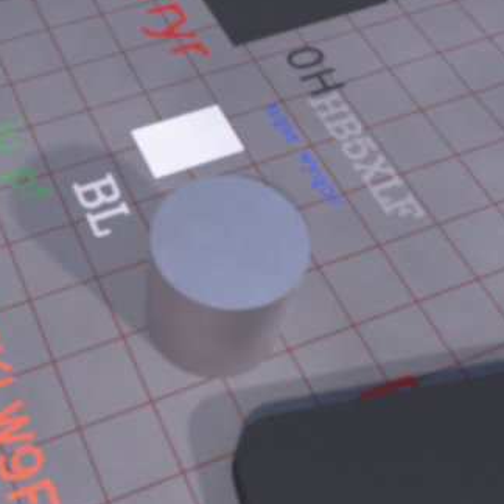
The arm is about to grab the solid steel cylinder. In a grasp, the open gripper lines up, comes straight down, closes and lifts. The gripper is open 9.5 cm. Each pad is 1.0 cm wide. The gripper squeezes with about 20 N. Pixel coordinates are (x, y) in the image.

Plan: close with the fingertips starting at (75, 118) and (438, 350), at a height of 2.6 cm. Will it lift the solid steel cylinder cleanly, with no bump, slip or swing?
Yes
